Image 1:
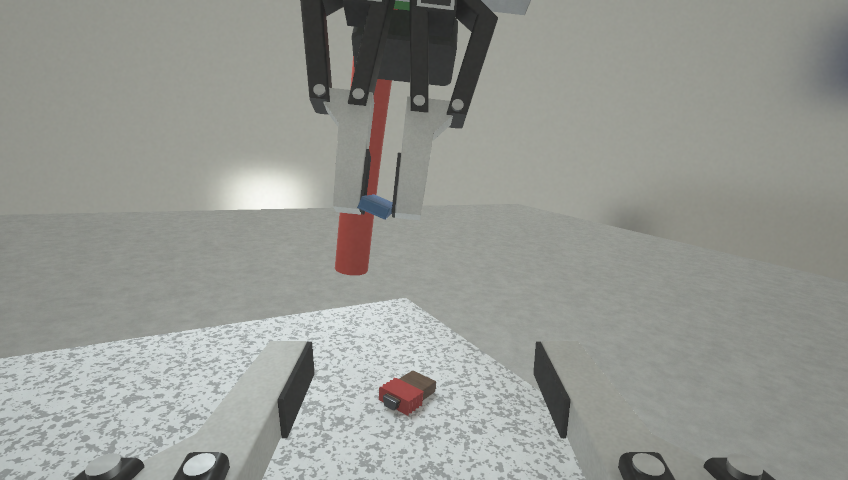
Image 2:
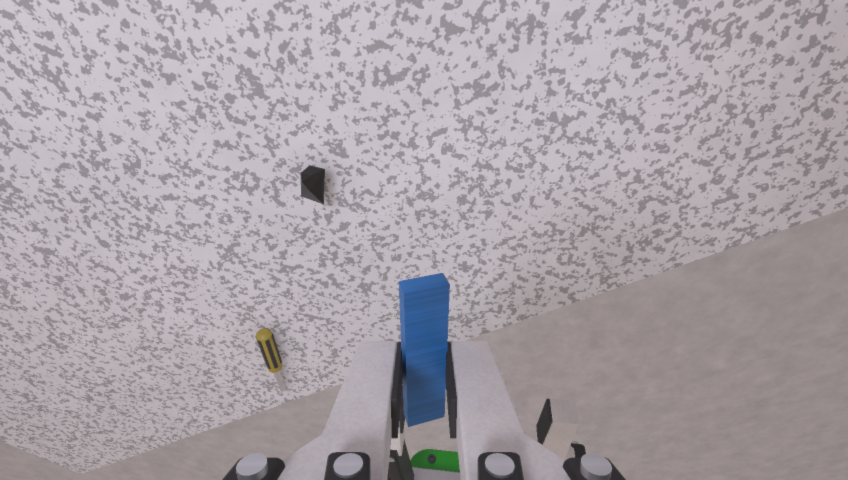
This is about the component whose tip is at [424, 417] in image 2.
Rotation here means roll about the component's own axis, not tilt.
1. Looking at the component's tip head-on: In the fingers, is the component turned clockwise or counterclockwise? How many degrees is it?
18 deg clockwise

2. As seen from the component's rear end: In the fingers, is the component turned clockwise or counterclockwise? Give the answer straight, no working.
Counterclockwise
